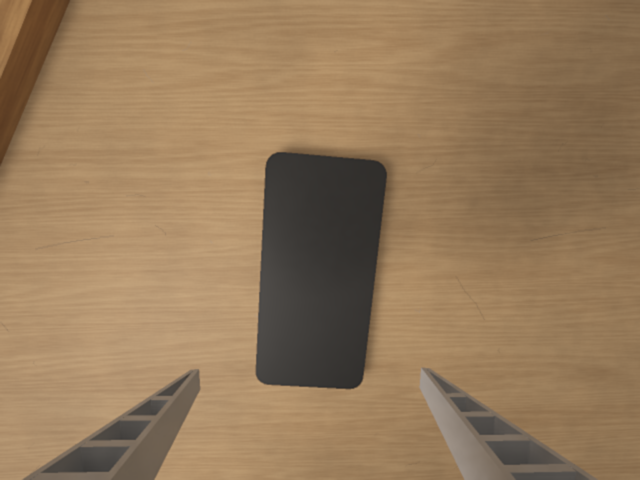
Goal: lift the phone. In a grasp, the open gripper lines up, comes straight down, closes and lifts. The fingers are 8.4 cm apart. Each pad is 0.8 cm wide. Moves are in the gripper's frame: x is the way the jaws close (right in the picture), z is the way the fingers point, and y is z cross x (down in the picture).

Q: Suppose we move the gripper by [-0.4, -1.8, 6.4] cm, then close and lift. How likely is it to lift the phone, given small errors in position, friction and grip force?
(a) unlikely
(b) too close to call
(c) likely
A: b
